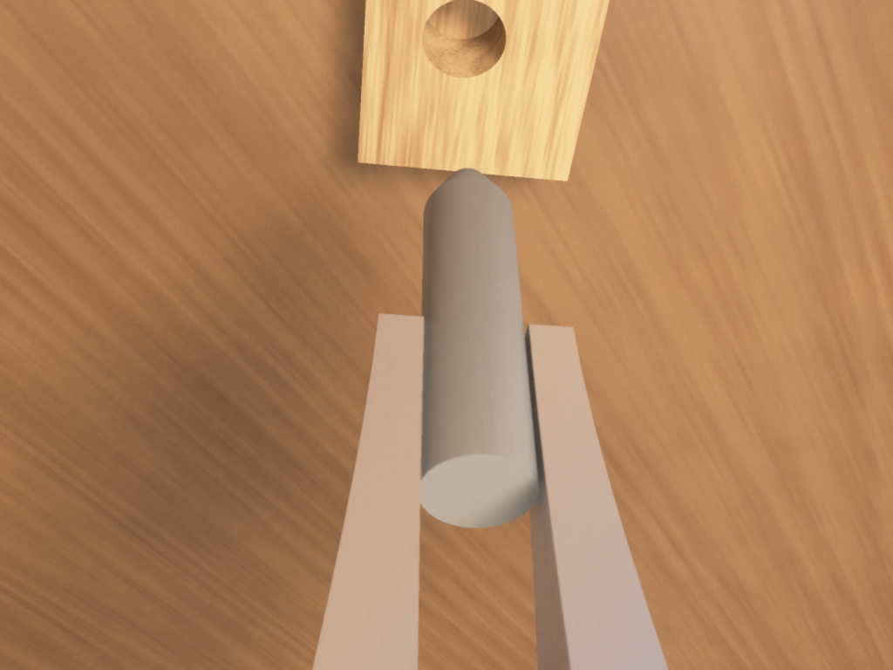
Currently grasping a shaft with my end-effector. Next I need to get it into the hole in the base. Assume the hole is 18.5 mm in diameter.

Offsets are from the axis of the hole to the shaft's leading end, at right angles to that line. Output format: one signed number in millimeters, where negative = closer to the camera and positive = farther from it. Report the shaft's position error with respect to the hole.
1.9
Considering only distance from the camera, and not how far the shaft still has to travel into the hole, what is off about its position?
It is too far from the camera
